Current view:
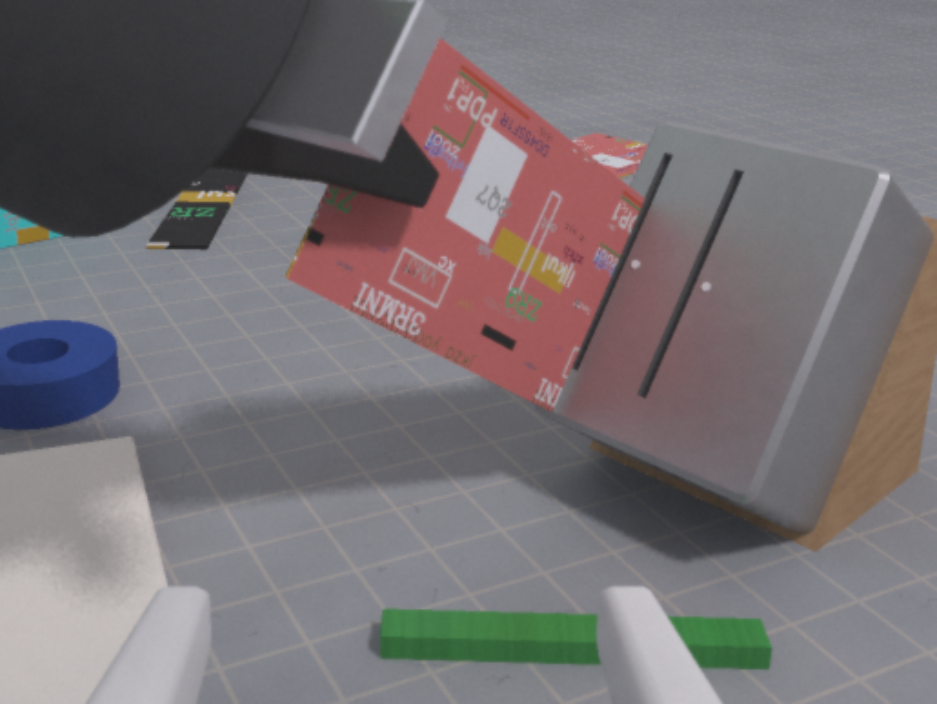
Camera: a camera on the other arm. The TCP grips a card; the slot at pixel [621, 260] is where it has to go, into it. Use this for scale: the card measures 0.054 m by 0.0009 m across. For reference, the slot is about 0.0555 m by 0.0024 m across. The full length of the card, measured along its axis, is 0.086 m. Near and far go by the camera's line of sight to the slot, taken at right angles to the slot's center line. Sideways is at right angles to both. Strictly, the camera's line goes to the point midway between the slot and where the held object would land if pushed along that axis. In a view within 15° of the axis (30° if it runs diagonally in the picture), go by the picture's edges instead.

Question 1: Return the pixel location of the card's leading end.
[598, 303]
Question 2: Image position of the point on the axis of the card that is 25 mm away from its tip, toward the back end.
[536, 264]
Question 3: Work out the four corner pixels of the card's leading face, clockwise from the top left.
[640, 203], [643, 204], [555, 406], [552, 405]
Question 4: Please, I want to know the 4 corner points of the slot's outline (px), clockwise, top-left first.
[664, 152], [673, 154], [577, 370], [569, 367]
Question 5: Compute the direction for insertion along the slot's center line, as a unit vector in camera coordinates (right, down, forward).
[0.59, 0.37, 0.72]
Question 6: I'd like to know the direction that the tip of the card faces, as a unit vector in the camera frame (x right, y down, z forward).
[0.64, 0.39, 0.66]
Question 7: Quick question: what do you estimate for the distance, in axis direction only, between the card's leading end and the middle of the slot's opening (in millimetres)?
1.8
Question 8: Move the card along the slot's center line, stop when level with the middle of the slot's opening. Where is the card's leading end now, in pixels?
[601, 306]
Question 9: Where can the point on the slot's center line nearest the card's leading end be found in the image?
[618, 257]
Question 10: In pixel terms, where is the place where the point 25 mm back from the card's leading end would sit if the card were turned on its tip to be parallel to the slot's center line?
[543, 267]
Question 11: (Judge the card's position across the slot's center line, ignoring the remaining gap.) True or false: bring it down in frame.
False
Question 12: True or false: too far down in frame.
True
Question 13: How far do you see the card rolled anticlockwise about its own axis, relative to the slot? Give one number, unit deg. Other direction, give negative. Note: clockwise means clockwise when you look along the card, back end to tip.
1
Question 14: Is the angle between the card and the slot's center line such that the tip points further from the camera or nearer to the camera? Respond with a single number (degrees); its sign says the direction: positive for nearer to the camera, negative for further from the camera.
4
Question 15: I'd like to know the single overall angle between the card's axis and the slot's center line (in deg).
4
